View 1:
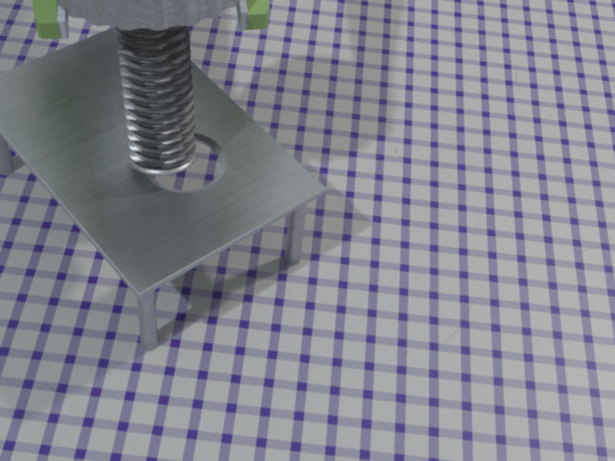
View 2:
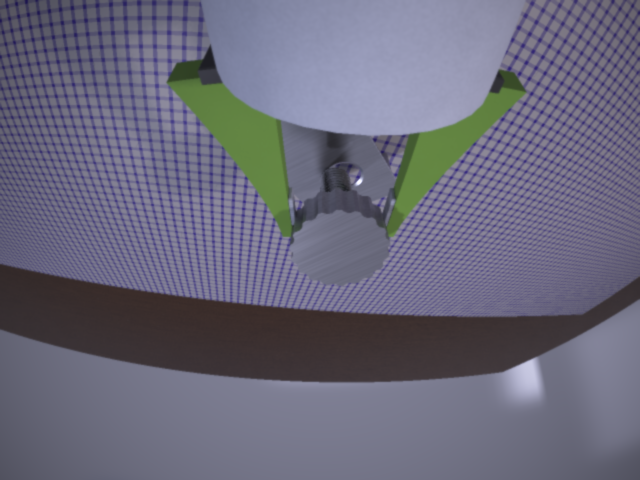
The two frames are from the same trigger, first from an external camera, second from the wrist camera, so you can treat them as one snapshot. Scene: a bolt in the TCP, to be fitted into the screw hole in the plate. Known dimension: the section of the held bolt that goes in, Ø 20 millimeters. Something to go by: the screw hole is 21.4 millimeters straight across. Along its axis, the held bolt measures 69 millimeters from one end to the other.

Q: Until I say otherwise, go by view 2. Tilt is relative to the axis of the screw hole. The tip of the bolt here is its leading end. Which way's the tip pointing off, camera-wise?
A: Away from the camera.

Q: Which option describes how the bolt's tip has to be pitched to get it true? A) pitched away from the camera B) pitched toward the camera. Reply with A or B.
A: B

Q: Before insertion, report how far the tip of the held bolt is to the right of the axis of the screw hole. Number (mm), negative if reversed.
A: -6.4

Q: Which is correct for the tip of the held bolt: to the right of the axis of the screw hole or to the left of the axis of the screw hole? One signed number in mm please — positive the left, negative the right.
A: 6.4

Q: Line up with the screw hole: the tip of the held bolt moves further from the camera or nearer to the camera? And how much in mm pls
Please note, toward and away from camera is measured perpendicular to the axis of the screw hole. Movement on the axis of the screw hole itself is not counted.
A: Nearer, 0.3 mm
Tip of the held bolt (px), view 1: (162,158)
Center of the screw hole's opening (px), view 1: (184,161)
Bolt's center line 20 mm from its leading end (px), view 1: (158,97)
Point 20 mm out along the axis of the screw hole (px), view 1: (183,111)
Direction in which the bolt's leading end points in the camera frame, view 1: [-0.02, 0.82, 0.58]
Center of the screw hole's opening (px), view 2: (344,176)
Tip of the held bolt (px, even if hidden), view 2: (335,180)
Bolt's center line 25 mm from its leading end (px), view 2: (336,201)
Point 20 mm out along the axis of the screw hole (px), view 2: (347,199)
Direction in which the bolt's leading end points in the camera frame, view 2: [0.00, -0.64, 0.77]
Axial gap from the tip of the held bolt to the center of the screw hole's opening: 2.5 mm
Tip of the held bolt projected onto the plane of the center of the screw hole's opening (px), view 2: (334,177)
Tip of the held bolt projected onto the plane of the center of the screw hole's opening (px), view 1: (162,164)

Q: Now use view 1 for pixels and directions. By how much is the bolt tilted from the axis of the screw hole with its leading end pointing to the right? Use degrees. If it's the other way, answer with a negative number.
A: 2

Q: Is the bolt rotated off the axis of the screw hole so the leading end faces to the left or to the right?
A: Right

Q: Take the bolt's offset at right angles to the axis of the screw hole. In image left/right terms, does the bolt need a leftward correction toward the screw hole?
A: No

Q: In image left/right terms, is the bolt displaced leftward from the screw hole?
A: Yes

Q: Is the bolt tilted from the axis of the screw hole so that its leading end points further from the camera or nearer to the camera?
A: Nearer

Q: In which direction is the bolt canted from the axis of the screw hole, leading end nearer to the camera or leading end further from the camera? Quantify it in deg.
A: Nearer, 15°
